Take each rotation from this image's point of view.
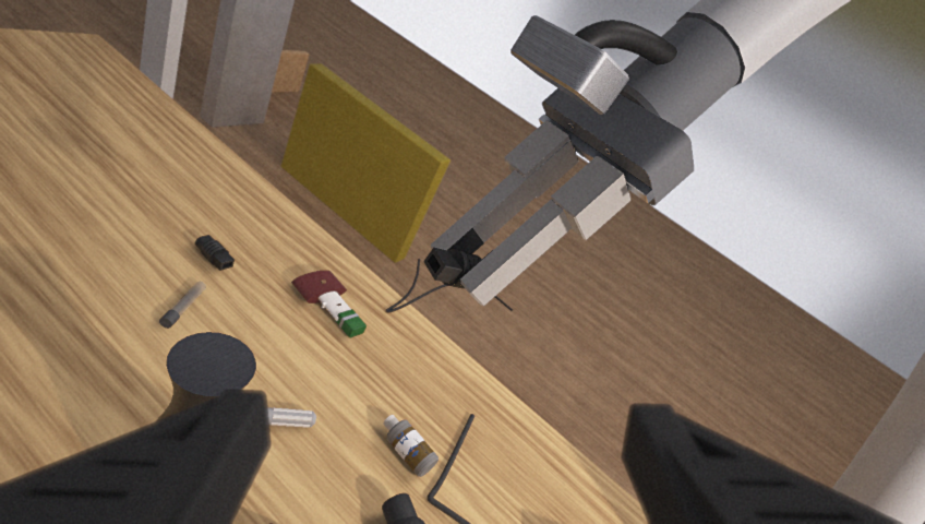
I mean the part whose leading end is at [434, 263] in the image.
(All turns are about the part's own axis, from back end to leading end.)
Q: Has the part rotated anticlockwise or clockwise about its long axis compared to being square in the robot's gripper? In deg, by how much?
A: Clockwise, 6°
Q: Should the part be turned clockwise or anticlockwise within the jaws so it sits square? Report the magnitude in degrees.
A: Anticlockwise, 6°
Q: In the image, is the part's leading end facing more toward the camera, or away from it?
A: Toward
